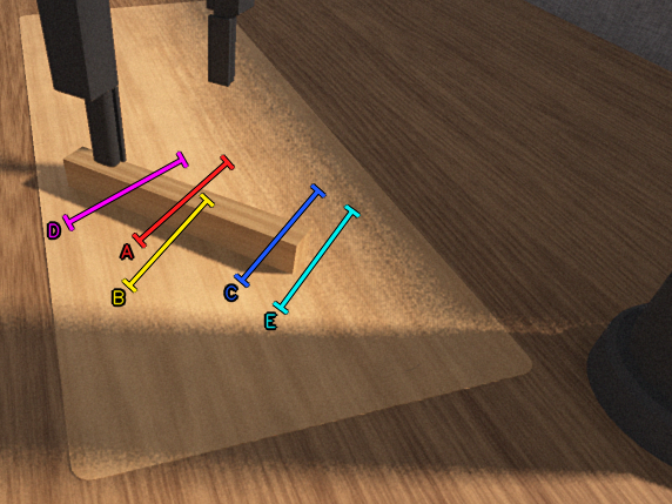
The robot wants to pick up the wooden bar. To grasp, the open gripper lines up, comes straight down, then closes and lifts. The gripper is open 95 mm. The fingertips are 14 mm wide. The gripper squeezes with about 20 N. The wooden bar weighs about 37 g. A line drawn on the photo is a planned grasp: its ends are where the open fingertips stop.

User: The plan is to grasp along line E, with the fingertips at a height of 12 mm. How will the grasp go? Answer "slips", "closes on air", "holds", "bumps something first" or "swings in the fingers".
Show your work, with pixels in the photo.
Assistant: Open fingertips: (280, 307) and (352, 211)
Way in: clear.
Between the pads: nothing. They close 3 mm to the side of it.
Answer: closes on air
